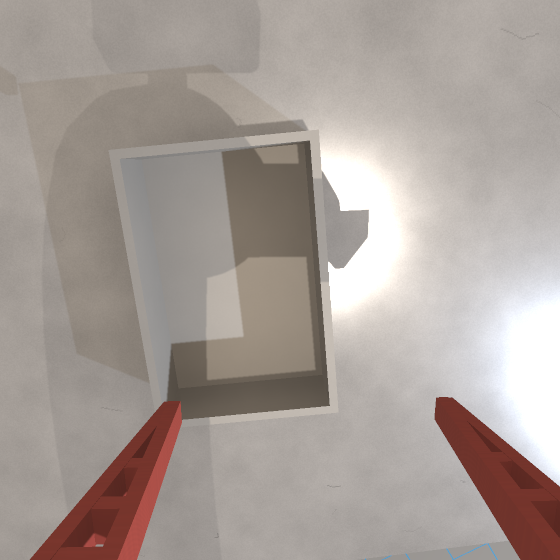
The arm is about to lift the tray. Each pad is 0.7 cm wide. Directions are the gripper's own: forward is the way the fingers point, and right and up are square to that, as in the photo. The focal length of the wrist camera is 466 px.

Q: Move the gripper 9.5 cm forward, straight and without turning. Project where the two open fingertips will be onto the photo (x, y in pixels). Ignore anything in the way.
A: [218, 309] and [367, 307]

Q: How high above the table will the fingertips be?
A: 2.7 cm

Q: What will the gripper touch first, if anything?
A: Nothing

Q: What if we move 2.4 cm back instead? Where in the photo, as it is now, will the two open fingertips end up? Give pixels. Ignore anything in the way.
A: [161, 466] and [470, 461]

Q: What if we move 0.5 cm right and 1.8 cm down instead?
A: [202, 466] and [447, 462]
